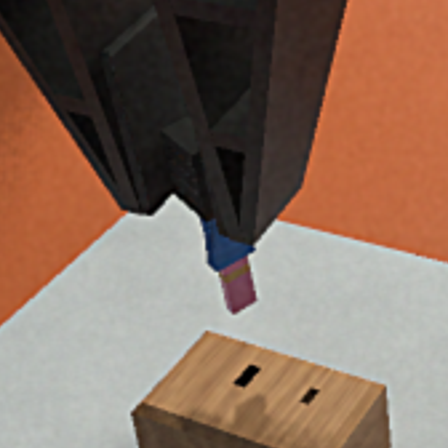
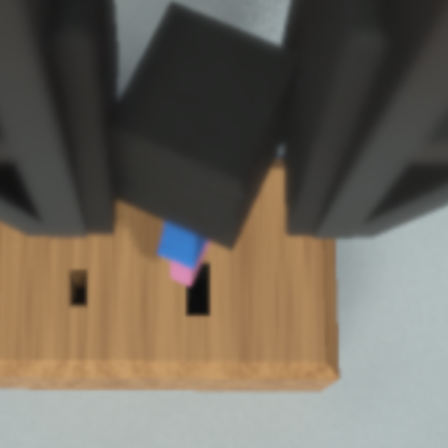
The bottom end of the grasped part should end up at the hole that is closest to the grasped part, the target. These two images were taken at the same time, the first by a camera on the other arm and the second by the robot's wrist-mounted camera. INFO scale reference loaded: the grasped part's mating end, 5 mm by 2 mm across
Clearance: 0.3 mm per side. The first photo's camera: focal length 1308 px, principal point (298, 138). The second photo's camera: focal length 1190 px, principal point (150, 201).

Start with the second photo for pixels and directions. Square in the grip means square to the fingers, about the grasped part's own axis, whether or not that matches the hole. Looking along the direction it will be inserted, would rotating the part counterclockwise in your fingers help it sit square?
Yes
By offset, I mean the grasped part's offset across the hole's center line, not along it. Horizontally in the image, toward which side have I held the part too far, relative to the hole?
The left.
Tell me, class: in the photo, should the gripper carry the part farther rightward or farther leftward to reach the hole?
It should carry it farther rightward.
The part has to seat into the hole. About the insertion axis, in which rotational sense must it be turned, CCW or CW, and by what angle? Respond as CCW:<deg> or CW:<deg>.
CCW:25
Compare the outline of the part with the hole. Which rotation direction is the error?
Clockwise
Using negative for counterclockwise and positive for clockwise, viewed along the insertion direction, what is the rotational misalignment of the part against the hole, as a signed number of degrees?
+25°
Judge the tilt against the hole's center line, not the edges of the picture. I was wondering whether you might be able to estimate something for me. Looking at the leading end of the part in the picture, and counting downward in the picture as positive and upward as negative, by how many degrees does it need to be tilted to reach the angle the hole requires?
-5°
